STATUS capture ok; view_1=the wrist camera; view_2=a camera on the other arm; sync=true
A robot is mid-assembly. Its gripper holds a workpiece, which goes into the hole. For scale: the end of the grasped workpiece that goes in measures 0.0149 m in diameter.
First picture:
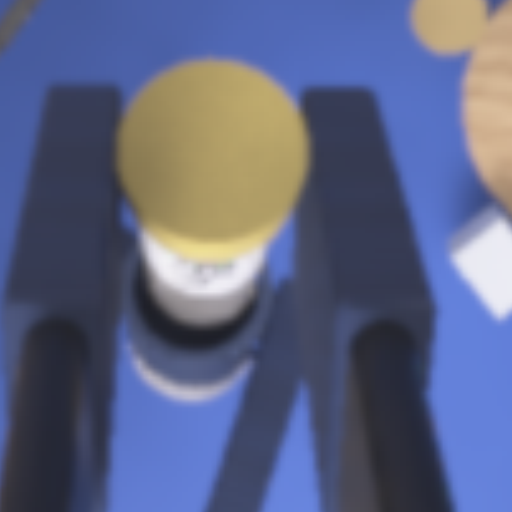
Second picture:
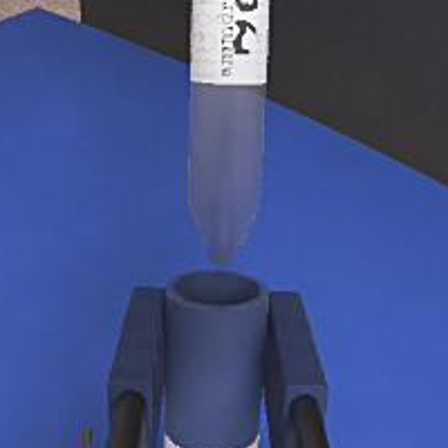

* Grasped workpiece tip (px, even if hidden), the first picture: (201, 285)
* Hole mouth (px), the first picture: (196, 288)
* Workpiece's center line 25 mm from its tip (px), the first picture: (204, 253)
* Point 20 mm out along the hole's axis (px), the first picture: (198, 265)
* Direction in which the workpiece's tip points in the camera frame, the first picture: [-0.02, 0.26, 0.96]
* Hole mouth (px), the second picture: (217, 287)
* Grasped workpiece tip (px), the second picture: (221, 265)
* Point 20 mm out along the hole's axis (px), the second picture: (220, 197)
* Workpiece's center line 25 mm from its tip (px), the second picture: (225, 149)
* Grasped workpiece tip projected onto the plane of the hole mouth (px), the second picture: (220, 287)
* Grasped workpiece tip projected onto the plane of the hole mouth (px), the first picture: (201, 290)
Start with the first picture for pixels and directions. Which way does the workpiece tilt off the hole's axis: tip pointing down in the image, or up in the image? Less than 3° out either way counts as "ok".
ok
